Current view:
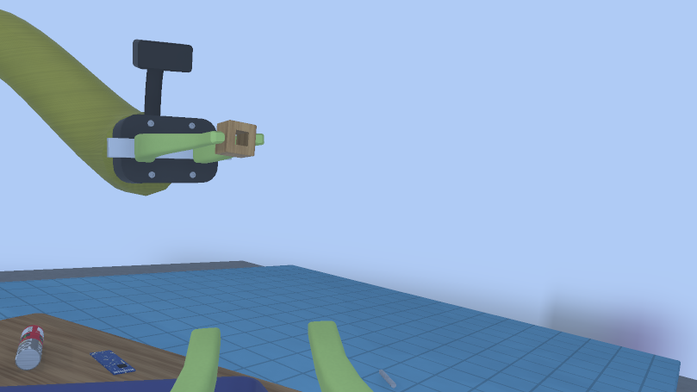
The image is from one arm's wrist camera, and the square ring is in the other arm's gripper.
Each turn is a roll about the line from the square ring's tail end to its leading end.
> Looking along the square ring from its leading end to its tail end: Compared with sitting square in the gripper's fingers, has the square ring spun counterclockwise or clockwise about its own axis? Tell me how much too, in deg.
Clockwise, 7°

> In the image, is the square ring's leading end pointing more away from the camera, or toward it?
Toward

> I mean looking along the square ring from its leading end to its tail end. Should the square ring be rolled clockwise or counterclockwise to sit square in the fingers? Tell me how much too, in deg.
Counterclockwise, 7°
